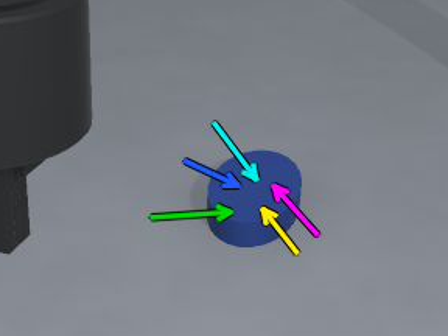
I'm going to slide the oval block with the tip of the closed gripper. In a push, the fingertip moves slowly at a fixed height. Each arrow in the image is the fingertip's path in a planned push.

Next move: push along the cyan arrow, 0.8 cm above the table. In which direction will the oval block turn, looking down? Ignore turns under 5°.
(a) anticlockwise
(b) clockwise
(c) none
b
